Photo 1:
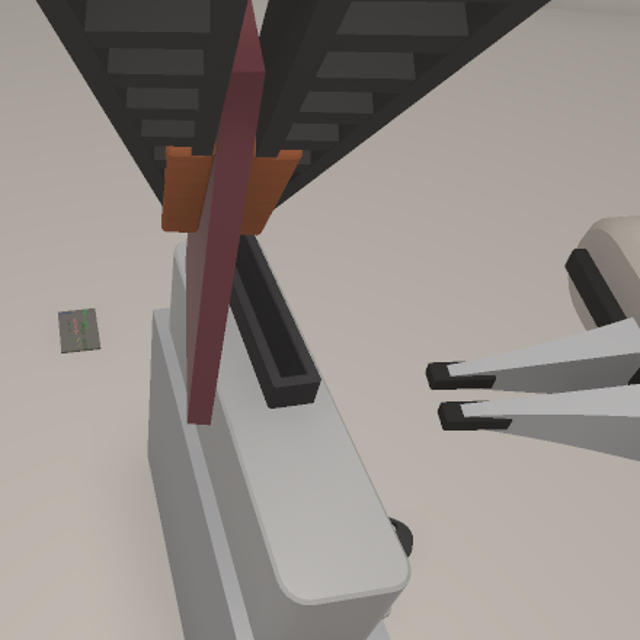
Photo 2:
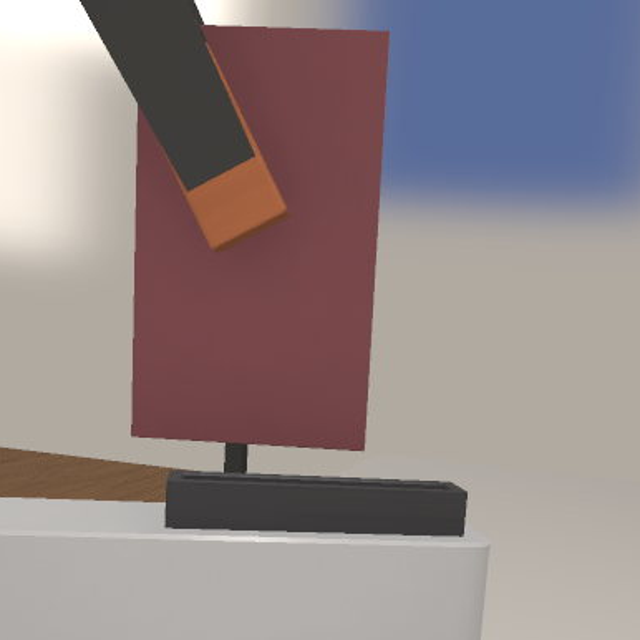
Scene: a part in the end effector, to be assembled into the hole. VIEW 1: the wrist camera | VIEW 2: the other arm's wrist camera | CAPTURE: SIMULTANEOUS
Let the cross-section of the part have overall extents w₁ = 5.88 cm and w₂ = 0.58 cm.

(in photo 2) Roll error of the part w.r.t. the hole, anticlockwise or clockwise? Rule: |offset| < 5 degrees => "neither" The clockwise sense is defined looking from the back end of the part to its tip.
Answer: clockwise
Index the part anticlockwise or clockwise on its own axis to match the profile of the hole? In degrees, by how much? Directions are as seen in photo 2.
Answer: 12.7 degrees anticlockwise
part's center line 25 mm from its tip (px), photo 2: [252, 343]
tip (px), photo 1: [196, 331]
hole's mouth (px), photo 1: [259, 294]
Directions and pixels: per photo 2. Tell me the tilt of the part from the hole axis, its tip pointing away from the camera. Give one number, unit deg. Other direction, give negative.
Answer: -0.1
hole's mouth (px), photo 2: [318, 481]
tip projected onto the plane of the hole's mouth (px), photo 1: [195, 342]
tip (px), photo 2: [248, 442]
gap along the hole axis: 4.8 mm
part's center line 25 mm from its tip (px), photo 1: [203, 270]
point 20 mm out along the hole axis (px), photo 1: [269, 247]
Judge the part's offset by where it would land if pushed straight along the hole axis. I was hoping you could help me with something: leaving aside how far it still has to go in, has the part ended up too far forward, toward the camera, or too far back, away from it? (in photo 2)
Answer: back
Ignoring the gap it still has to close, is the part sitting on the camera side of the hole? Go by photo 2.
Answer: No
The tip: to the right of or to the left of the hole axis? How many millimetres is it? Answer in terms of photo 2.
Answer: 17.2 mm left
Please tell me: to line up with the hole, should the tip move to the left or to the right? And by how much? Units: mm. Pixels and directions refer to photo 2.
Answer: 17.2 mm right
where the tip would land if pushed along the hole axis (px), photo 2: [247, 461]
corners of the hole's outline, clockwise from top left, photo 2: [183, 472], [441, 483], [451, 489], [182, 478]
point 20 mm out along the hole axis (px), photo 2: [324, 393]
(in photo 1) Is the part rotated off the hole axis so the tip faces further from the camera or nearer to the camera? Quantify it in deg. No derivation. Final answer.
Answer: 0.9 degrees further
